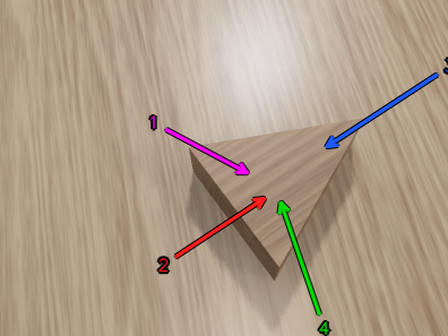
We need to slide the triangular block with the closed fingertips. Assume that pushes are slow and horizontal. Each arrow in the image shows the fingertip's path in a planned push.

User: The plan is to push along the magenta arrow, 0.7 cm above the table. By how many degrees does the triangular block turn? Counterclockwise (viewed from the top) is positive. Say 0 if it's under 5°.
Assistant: 21
